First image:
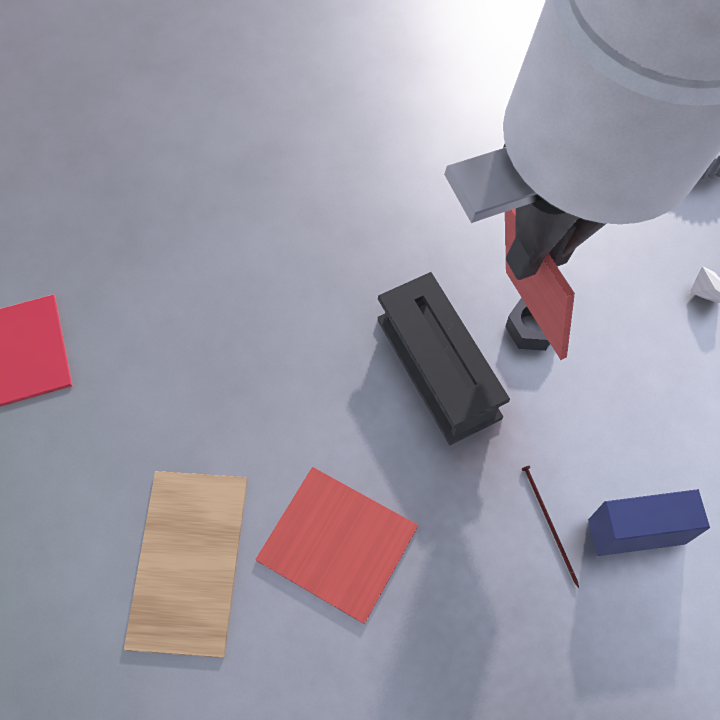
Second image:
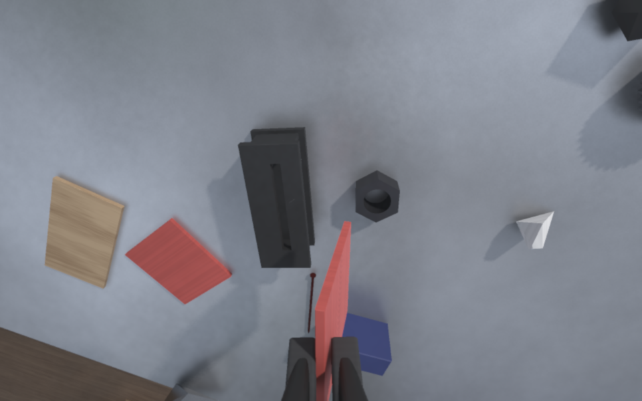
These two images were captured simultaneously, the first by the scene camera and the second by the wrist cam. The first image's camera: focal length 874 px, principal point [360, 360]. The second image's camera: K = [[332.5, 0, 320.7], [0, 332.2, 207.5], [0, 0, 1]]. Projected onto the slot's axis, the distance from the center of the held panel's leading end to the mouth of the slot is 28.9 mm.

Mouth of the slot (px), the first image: [445, 340]
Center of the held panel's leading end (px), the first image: [535, 313]
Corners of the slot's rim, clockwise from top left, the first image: [414, 299], [423, 295], [477, 384], [467, 388]
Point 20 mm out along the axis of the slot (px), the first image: [448, 322]
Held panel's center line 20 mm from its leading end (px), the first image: [536, 293]
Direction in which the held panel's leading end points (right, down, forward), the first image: [0.16, 0.42, 0.89]
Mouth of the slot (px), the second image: [281, 210]
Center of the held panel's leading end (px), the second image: [346, 268]
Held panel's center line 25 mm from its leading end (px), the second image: [337, 301]
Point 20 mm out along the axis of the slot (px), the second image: [274, 229]
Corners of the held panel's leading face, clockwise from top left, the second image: [344, 221], [351, 221], [347, 309], [341, 309]
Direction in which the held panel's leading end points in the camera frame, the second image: [0.21, -0.42, 0.88]
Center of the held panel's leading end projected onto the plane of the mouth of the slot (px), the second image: [346, 236]
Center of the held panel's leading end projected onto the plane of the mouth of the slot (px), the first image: [525, 340]

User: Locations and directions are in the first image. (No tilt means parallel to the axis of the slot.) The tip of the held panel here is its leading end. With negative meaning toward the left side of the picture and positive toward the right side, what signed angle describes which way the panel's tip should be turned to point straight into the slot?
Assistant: -8.4°

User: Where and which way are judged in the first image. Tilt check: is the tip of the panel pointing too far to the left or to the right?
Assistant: right

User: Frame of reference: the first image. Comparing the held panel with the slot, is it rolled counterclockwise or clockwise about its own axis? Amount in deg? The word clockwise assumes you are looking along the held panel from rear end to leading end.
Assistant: 3.0° clockwise

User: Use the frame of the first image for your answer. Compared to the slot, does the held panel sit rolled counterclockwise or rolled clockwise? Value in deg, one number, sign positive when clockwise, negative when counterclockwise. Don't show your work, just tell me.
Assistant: 3.0

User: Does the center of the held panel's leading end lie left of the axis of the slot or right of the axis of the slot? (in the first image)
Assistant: Right

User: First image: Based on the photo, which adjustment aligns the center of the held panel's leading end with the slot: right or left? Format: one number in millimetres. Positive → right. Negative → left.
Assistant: -39.1

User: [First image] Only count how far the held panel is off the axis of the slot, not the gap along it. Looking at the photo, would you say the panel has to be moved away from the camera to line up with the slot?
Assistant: No

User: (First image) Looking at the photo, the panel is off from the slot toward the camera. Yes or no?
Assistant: No

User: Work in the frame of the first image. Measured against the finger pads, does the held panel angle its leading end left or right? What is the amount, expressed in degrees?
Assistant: 12.6° right

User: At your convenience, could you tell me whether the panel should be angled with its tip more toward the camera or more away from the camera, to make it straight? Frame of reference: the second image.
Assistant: Toward

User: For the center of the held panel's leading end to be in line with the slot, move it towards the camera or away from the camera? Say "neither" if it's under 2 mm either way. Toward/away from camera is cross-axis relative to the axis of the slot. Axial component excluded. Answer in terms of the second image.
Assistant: Towards
